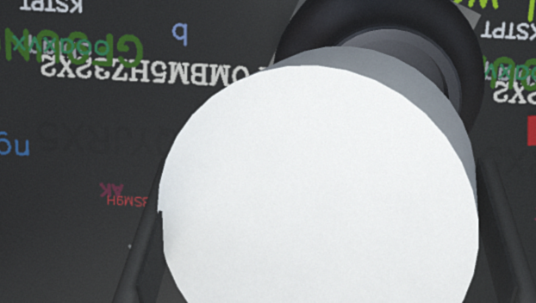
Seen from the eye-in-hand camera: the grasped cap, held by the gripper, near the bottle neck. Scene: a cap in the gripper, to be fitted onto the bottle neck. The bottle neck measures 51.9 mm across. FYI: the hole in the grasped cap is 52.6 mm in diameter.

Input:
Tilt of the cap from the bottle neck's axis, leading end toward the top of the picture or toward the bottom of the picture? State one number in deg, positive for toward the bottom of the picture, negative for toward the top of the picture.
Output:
1

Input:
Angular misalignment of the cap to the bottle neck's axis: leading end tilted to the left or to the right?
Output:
right

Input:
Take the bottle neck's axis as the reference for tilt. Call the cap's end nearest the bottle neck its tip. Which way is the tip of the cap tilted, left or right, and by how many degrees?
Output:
Right, 11 degrees
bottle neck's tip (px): [386, 101]
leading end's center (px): [343, 174]
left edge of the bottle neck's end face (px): [314, 101]
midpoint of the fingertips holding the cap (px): [328, 175]
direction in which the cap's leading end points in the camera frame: [0.19, -0.18, 0.97]
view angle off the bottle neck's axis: 13°

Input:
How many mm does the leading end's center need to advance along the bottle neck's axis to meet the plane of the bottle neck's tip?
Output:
Unclear from nearly end-on: probably 66 to 90 mm. A look from the side would settle it.
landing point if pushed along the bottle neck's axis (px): [339, 100]
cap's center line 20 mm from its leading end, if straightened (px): [345, 207]
